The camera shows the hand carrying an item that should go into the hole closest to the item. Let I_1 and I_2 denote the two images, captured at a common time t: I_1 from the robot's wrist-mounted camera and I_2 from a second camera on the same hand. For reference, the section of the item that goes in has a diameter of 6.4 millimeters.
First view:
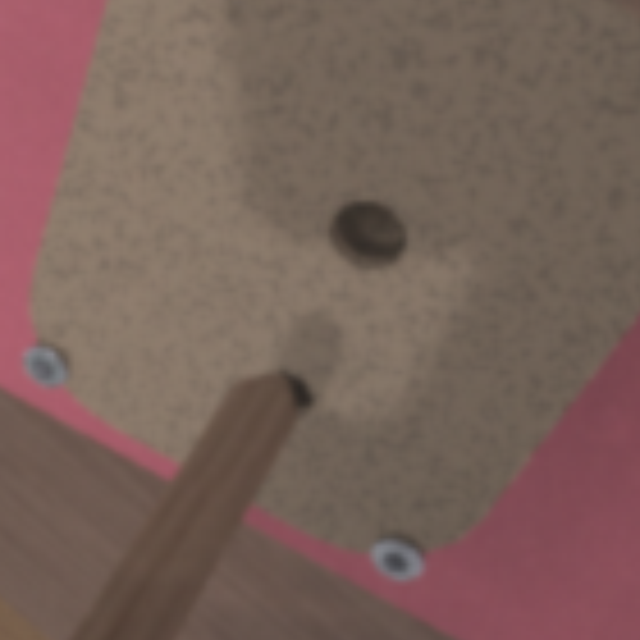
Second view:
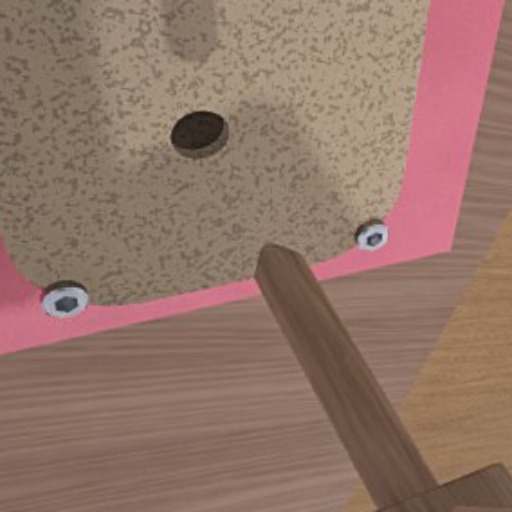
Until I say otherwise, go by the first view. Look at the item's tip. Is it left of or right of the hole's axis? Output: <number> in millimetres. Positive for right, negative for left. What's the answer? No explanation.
-0.2
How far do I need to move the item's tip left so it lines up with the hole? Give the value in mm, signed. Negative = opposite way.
-0.2
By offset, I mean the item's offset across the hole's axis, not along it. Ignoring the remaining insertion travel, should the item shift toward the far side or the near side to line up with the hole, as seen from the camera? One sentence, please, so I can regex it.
It should shift toward the near side.
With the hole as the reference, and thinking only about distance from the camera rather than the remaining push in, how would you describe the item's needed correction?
Closer to the camera
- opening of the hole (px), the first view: (367,235)
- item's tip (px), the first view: (276,383)
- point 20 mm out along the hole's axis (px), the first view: (304,341)
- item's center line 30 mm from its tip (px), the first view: (134,620)
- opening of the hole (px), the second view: (200,135)
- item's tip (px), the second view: (269,250)
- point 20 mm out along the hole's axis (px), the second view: (250,222)
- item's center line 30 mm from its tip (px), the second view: (371,431)
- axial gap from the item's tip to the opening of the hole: 26.3 mm
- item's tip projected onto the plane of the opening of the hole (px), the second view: (201,131)
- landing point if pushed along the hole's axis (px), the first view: (363,239)
